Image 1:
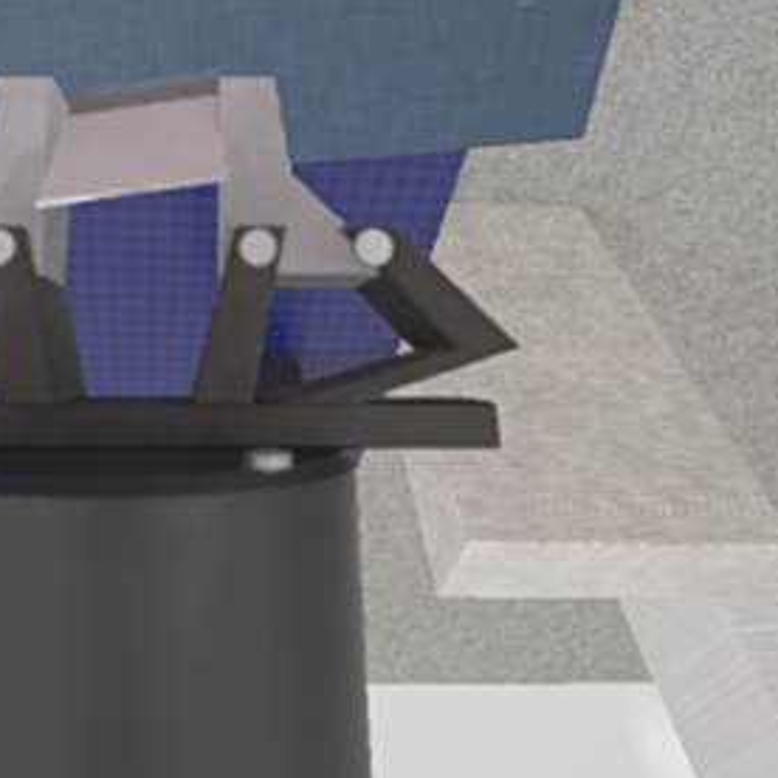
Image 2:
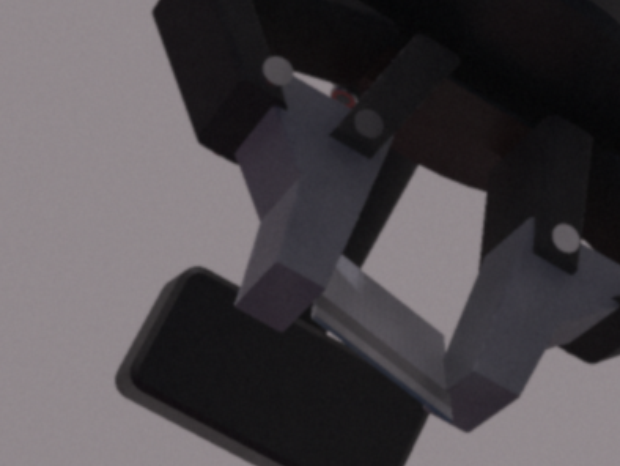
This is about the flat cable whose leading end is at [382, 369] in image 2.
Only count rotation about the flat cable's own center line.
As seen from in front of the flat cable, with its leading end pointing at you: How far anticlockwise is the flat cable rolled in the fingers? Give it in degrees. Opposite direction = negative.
-8.7
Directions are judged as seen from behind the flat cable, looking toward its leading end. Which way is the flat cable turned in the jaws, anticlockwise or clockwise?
anticlockwise
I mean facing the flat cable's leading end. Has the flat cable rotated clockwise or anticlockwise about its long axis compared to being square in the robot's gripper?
clockwise
